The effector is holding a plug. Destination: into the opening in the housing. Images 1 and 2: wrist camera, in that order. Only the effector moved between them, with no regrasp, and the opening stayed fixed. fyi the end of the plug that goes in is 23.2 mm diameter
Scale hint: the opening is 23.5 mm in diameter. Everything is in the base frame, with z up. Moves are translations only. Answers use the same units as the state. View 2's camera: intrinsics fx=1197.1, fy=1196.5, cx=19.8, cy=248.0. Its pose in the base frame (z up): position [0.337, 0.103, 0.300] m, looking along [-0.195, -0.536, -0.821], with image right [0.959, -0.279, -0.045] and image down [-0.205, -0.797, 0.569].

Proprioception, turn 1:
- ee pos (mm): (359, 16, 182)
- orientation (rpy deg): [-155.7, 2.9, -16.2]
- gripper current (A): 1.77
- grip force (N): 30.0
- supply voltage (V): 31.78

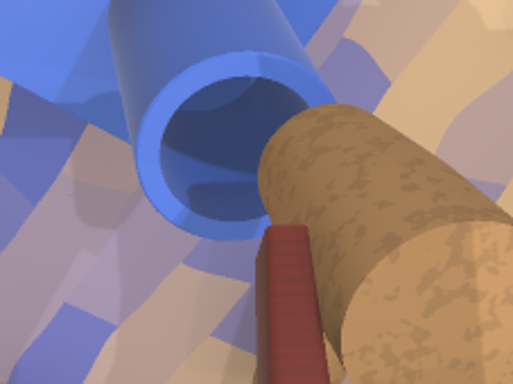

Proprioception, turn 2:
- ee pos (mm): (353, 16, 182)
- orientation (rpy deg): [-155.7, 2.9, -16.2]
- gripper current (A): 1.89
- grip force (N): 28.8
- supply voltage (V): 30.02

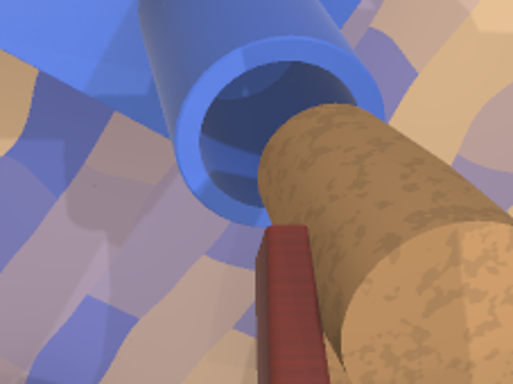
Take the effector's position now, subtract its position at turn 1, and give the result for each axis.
(-6, 0, 0)

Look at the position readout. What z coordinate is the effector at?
182

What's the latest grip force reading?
28.8 N
